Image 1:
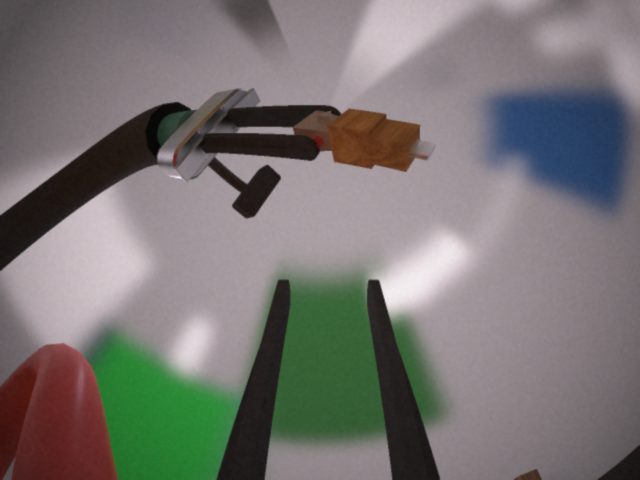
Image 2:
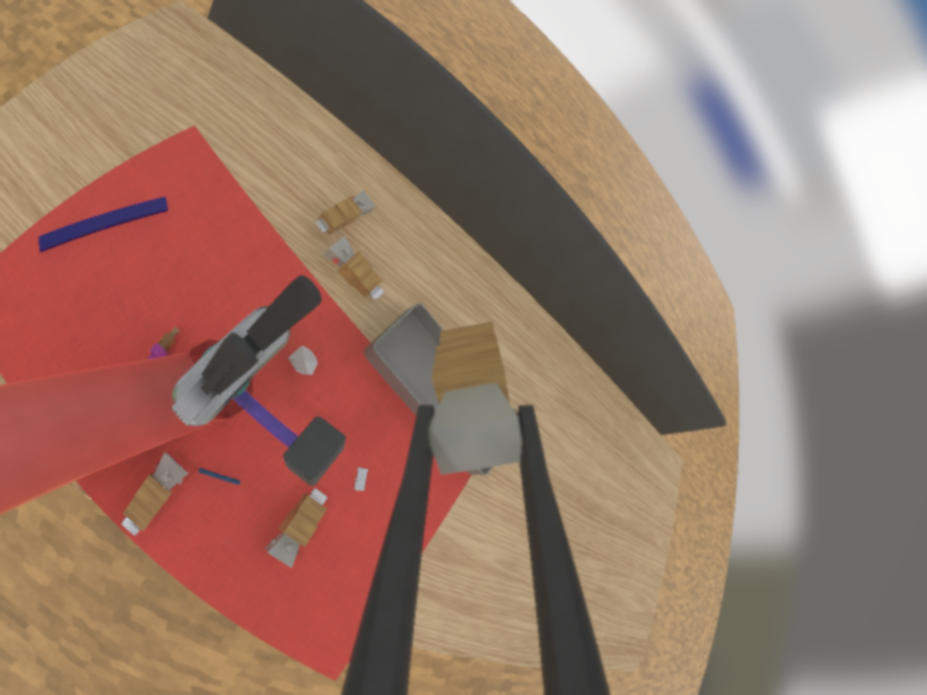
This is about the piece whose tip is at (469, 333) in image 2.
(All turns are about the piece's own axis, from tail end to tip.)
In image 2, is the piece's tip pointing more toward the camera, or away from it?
Away
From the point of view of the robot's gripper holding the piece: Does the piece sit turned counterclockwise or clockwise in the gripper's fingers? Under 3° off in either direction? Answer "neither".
Counterclockwise
